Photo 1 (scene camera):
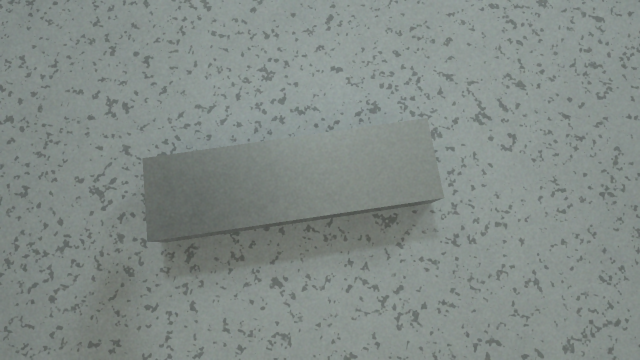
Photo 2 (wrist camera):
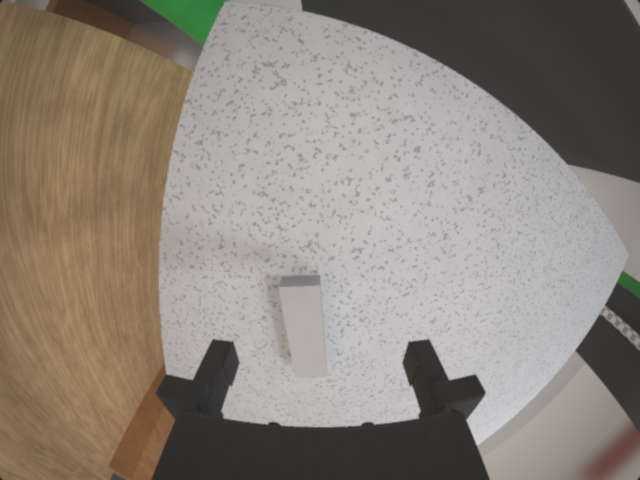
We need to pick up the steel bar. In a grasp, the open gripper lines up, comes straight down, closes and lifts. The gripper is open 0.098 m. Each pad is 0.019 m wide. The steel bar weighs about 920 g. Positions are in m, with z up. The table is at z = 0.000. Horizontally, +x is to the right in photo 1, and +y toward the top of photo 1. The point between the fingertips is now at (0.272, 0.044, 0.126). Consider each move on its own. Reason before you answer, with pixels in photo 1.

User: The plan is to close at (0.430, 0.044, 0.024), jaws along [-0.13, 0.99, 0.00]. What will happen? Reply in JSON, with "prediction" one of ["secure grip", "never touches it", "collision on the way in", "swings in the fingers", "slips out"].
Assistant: Open fingertips: (419, 63) and (459, 262)
Their height above the table: 0.024 m
Way in: clear.
Between the pads: nothing. They close 0.003 m short of it.
Answer: {"prediction": "never touches it"}

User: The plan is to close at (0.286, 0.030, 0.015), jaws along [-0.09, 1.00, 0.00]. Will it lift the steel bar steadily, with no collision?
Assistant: Open fingertips: (141, 94) and (140, 291)
Their height above the table: 0.015 m
Way in: clear.
The fingers overlap it by 0.006 m from their tips.
Width at the pads: 0.040 m
Once gripped, the pads press on it head-on.
Weight: about 920 g
Center of mass: (293, 181), 0.069 m horizontally from the middle of where it's gripped
That's more twist than the pads can resist.
Answer: No.
